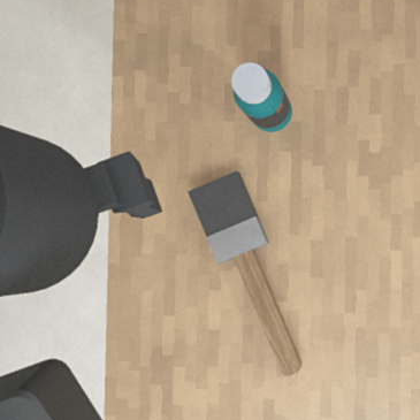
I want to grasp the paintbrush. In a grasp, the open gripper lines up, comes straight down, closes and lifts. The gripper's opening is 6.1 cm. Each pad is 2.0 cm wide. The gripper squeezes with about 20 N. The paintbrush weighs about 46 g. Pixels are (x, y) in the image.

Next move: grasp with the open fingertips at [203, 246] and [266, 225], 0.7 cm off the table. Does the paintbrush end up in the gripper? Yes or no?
Yes
